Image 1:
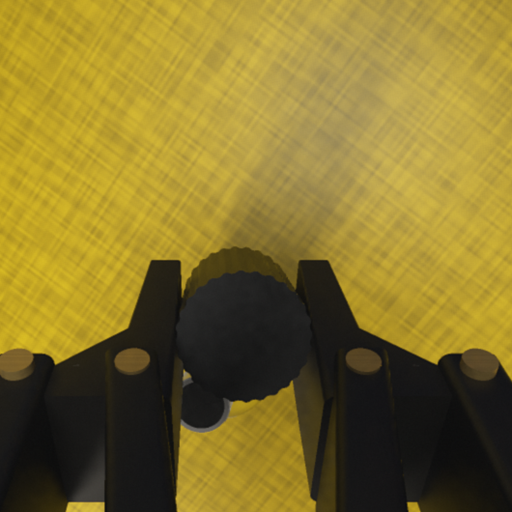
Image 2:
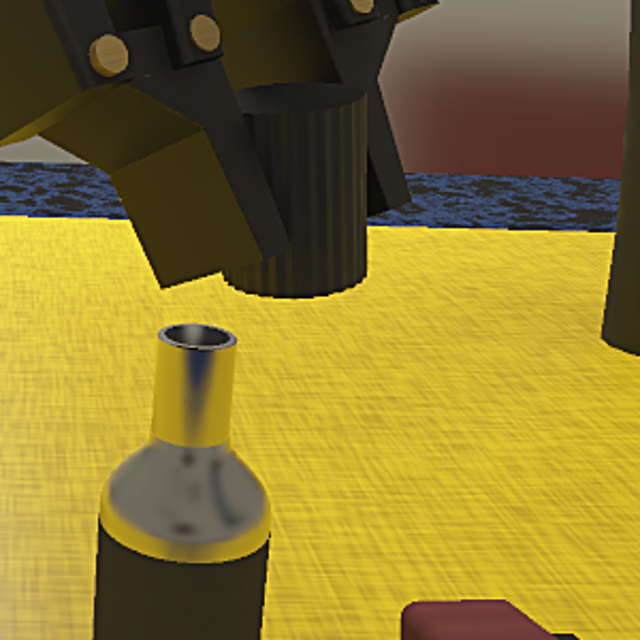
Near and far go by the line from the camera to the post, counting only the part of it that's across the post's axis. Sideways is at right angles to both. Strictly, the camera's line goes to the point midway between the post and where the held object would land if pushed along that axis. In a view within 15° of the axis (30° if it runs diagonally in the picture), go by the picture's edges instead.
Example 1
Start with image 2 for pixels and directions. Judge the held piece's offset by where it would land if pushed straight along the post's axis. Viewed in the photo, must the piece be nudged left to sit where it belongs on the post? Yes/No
Yes
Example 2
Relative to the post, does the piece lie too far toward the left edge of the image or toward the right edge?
It lies too far toward the right edge.
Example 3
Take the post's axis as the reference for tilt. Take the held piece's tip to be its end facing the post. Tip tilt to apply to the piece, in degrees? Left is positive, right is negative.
+7°
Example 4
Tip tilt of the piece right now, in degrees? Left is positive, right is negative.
-7°
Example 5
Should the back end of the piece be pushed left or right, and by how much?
Right, 7°
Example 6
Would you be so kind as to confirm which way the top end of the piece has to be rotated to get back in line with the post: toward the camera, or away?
Away
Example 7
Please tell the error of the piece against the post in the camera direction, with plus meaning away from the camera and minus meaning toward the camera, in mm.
-26.2 mm
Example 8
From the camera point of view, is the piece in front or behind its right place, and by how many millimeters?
In front, 26.2 mm
